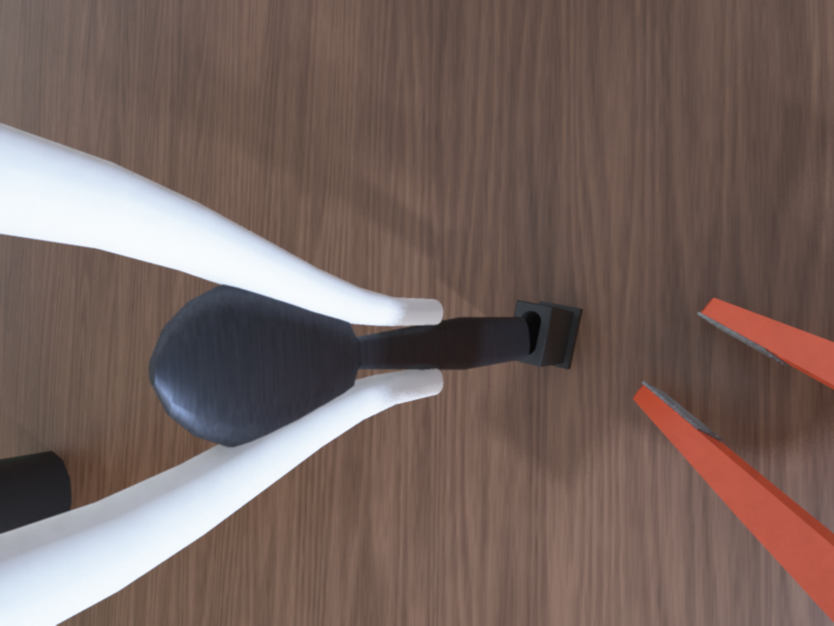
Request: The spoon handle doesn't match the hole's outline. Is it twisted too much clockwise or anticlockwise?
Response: anticlockwise

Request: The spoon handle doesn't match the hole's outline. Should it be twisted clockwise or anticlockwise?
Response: clockwise

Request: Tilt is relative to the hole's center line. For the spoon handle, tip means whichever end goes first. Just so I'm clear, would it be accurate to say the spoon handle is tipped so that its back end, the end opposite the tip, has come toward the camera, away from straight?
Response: No

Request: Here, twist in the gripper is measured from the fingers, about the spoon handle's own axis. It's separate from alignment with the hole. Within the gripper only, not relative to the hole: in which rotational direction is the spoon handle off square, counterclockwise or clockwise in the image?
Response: Counterclockwise

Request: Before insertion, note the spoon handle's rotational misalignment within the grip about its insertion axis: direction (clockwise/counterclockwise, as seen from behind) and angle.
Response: Counterclockwise, 5°

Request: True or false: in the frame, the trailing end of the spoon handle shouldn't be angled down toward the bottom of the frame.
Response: True

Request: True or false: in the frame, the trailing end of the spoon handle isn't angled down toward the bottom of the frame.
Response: False

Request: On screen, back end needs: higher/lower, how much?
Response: Higher, 3°

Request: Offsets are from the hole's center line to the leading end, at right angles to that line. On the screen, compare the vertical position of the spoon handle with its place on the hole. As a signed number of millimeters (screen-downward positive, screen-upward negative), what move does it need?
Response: -2 mm

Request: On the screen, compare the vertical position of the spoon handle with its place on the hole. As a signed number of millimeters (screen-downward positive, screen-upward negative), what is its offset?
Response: +2 mm

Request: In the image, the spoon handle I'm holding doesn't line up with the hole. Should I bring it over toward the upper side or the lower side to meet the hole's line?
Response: upper
